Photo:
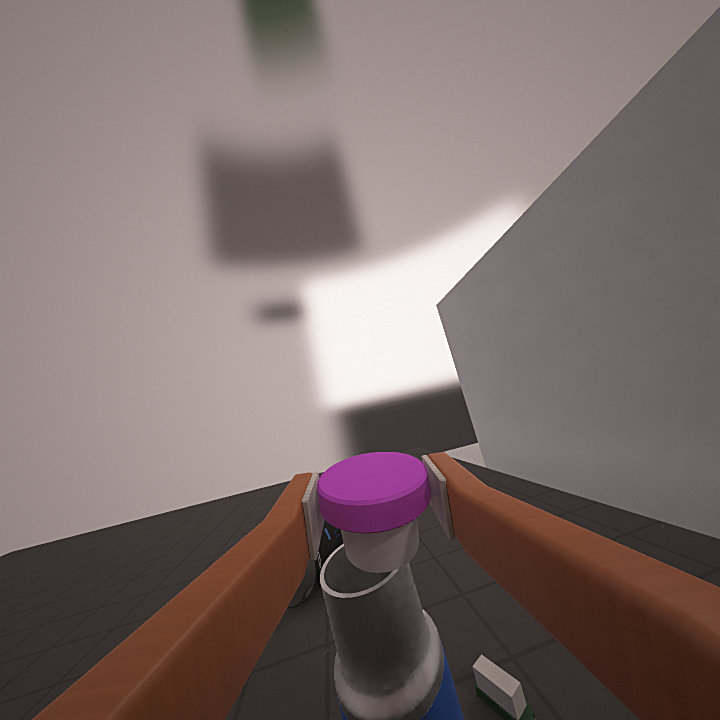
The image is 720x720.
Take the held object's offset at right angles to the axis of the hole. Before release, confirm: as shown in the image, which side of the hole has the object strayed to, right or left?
Right

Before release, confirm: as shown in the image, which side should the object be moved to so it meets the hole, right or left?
Left

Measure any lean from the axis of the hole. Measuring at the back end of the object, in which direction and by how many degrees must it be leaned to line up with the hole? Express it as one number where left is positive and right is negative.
+7°

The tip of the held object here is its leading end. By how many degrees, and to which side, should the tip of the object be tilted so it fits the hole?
7° to the right

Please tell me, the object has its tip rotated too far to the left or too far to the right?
Too far to the left.

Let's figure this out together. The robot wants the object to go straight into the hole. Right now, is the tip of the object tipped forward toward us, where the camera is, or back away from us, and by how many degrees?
Back away from us, 7 degrees.

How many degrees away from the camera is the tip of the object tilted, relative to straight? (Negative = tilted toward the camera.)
7°

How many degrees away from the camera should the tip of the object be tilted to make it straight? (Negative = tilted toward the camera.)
-7°

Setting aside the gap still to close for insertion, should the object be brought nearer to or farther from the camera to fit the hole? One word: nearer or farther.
farther
